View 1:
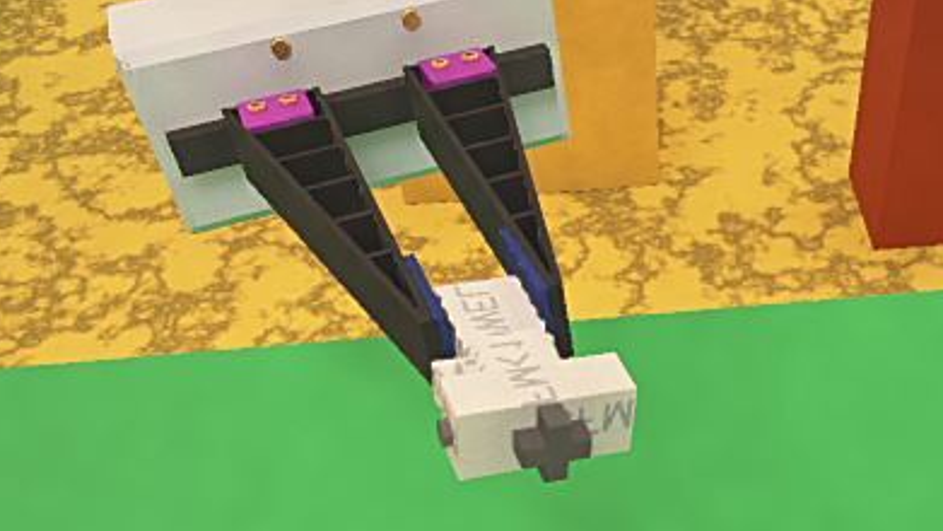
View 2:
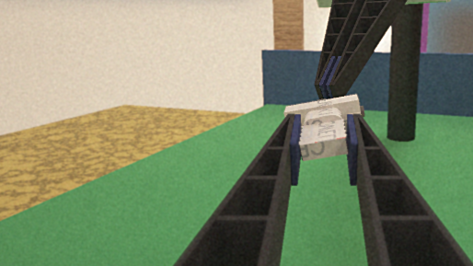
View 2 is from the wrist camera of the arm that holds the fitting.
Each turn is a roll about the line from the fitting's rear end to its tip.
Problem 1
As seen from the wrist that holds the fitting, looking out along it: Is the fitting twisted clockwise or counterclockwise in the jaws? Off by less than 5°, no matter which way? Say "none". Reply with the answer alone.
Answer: Counterclockwise
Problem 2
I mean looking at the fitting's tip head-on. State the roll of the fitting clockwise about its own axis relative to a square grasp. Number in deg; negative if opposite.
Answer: 10.0
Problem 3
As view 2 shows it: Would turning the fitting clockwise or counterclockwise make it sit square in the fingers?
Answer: Clockwise
